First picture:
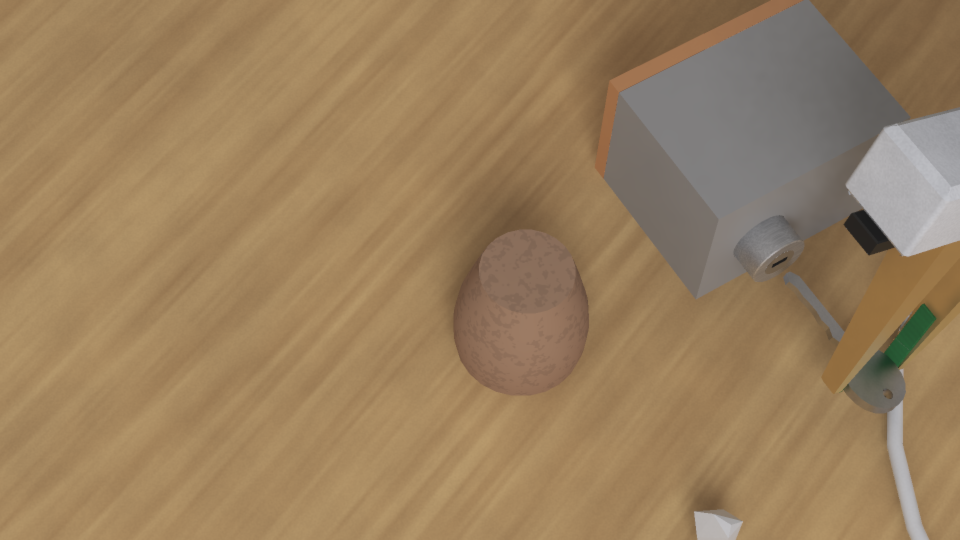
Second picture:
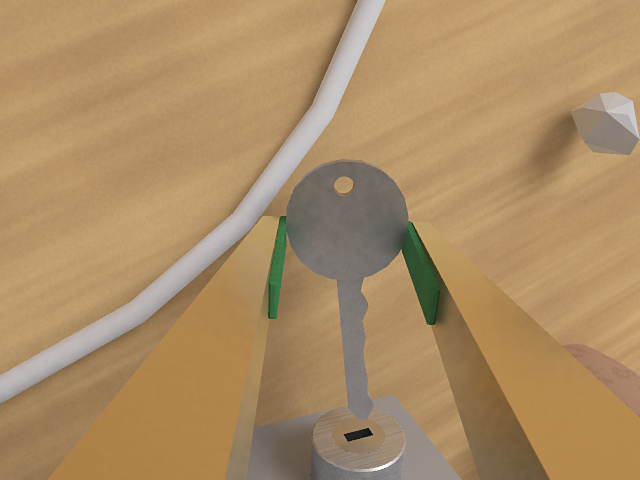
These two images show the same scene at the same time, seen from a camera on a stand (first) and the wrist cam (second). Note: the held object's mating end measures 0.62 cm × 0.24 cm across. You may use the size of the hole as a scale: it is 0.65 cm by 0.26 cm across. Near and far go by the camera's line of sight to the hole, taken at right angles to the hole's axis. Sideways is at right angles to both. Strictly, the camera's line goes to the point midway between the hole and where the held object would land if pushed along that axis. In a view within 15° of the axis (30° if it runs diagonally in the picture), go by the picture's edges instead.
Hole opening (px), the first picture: (779, 262)
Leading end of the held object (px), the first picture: (786, 274)
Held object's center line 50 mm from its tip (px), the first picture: (878, 388)
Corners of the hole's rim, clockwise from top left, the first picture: (772, 264), (787, 256), (786, 259), (771, 268)
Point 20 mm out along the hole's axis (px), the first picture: (814, 305)
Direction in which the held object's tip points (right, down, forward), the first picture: [-0.58, -0.77, 0.28]
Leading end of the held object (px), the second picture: (362, 415)
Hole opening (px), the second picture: (358, 434)
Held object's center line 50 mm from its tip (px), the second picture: (345, 201)
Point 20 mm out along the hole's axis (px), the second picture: (362, 361)
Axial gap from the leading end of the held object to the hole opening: 5.2 mm
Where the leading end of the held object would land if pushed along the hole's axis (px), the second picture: (361, 434)
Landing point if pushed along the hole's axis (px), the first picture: (777, 263)
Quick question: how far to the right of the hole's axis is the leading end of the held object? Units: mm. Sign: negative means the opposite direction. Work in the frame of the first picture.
-0.7
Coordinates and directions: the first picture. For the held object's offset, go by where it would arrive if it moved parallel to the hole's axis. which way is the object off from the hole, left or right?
left
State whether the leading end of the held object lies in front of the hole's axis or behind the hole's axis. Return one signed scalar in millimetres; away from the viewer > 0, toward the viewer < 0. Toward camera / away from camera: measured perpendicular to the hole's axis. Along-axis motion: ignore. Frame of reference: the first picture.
-0.4
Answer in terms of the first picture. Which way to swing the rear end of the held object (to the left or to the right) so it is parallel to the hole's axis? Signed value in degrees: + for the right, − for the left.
-0.5
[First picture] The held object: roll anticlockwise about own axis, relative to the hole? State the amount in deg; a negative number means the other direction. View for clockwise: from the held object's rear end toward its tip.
-20.6
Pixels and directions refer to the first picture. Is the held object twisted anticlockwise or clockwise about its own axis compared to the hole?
Clockwise
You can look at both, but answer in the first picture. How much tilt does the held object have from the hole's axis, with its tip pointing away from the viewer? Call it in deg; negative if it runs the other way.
-7.9
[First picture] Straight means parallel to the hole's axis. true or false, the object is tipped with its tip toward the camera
true
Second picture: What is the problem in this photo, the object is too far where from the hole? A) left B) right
B
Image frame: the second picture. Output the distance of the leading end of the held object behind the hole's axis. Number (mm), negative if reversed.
0.3
